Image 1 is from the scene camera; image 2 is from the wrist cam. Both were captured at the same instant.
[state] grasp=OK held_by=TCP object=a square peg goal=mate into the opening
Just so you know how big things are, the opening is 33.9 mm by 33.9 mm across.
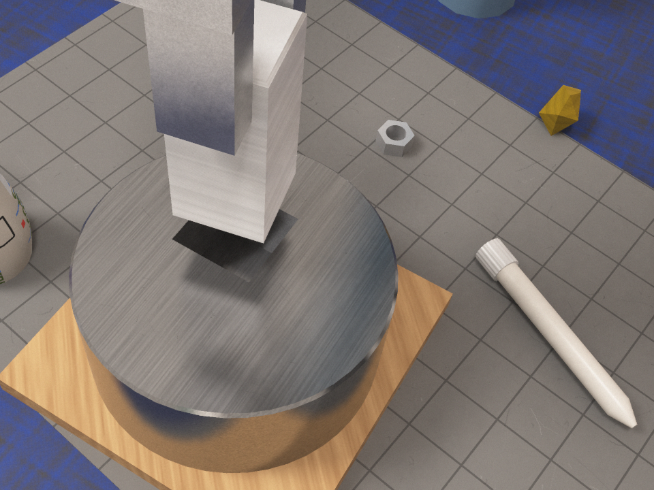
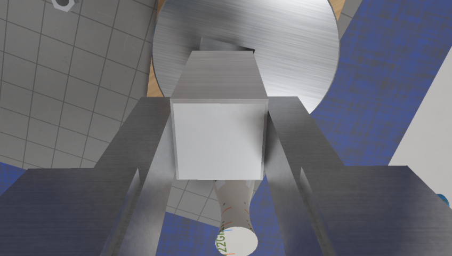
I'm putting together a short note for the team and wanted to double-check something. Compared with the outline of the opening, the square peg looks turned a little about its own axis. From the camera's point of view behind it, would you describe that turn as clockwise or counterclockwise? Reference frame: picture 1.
Counterclockwise
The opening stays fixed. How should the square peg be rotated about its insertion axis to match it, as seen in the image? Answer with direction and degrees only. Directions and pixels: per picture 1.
clockwise 13 degrees
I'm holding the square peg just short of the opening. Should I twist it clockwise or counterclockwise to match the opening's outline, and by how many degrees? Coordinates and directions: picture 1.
Clockwise, 13 degrees.
